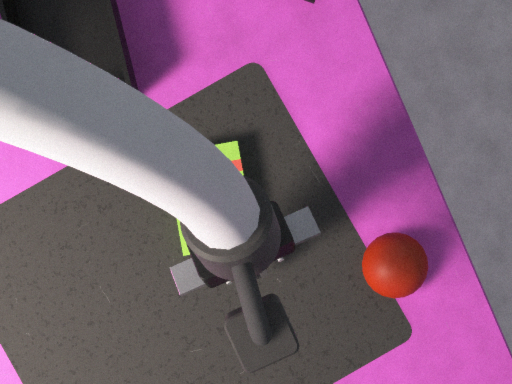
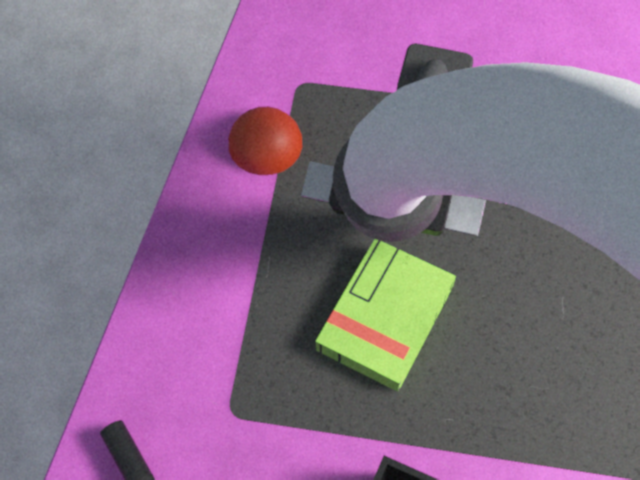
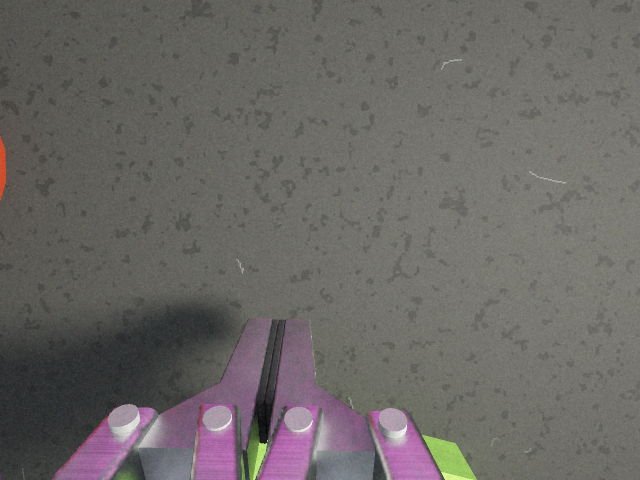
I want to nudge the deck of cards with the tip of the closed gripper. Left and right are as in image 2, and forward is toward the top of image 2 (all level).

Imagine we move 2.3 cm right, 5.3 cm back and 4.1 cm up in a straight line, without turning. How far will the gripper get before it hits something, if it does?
All the way
